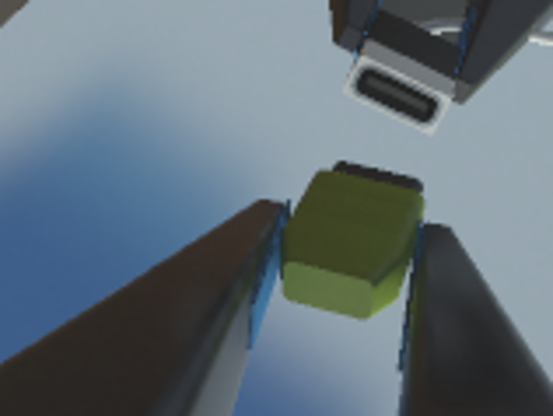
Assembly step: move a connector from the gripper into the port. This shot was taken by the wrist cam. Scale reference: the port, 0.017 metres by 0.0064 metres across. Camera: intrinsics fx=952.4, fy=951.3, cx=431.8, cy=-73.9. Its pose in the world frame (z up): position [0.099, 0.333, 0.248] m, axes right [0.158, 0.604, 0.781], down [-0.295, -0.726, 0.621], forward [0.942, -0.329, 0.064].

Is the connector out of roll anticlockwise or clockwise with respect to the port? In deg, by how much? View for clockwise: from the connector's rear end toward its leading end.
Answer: anticlockwise, 19°
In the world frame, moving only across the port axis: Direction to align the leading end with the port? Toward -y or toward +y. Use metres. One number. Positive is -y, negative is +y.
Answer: -0.0036
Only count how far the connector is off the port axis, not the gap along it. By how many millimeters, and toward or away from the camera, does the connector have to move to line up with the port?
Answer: 4.3 mm toward the camera.
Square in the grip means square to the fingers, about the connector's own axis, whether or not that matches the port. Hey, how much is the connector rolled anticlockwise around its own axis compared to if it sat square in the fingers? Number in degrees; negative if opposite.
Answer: 0
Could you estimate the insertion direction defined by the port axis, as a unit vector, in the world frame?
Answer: [1.00, 0.00, -0.06]
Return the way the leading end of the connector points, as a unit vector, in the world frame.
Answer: [1.00, 0.08, 0.02]
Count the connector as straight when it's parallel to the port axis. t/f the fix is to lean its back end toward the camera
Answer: true
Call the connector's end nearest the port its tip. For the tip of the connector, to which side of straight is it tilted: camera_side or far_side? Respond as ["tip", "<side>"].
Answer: ["tip", "camera_side"]
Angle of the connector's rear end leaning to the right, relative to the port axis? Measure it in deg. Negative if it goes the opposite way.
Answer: -6
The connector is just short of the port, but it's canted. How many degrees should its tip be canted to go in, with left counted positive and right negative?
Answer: +6°
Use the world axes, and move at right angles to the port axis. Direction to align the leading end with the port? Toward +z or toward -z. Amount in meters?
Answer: -z, 0.0026 m
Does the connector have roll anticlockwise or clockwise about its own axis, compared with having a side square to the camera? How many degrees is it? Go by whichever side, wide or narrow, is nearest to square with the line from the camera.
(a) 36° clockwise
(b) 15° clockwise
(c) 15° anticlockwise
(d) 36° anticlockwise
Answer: c
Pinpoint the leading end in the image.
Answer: (378, 182)
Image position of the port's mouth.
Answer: (396, 95)
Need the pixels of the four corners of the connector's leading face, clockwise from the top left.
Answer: (335, 158), (424, 178), (421, 206), (332, 185)
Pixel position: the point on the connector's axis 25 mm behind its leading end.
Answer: (334, 276)
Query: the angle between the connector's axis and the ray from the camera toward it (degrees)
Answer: 39°
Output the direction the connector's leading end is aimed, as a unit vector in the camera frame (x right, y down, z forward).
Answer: [0.22, -0.34, 0.91]
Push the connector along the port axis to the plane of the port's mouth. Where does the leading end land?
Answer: (396, 114)
